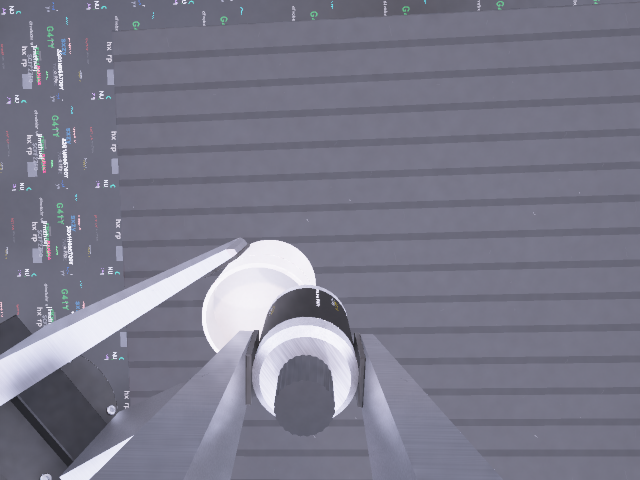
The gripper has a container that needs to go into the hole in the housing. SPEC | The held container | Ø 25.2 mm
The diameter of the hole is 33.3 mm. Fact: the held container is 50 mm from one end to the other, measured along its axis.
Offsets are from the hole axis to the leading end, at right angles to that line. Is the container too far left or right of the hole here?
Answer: right

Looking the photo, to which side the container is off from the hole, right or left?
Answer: Right

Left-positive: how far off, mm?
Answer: -14.8 mm
